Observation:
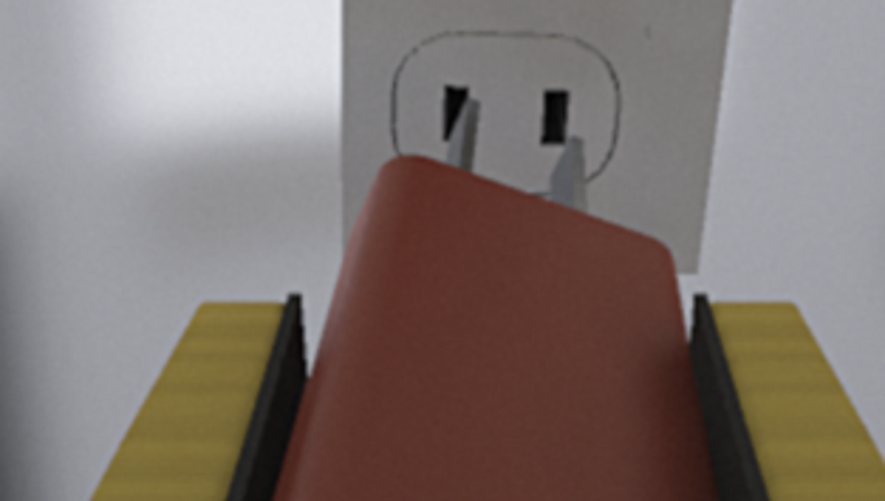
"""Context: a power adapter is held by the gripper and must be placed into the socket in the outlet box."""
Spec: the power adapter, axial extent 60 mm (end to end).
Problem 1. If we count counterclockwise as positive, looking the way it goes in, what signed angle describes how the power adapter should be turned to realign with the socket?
19°

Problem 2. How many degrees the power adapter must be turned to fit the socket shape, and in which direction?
19° counterclockwise

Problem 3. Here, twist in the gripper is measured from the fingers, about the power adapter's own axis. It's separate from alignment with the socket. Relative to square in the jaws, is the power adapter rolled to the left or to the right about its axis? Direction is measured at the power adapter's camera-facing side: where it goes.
Right

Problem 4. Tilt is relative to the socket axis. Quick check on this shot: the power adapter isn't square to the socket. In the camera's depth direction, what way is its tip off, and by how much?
Toward the camera, 4°

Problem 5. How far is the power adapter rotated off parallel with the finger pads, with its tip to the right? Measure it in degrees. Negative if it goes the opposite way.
3

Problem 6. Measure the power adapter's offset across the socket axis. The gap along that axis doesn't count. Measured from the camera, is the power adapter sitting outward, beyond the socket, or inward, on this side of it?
Inward

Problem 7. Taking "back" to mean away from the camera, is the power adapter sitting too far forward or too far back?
too far forward

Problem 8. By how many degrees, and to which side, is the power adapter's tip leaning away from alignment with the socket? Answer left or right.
3 degrees, right

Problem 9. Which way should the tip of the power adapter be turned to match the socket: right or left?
Left

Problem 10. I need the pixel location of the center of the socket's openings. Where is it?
x=505, y=116

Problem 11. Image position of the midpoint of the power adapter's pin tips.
x=516, y=137

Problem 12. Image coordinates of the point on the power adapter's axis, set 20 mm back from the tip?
x=509, y=265

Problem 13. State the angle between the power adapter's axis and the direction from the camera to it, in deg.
36

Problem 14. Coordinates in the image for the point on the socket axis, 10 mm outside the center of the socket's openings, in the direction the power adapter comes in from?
x=506, y=160

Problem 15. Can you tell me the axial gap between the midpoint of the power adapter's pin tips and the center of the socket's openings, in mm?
10.1

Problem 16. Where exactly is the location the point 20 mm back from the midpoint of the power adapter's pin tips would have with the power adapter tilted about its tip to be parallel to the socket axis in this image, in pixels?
x=520, y=252

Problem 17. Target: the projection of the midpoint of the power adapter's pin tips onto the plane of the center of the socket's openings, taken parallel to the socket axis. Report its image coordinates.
x=514, y=93
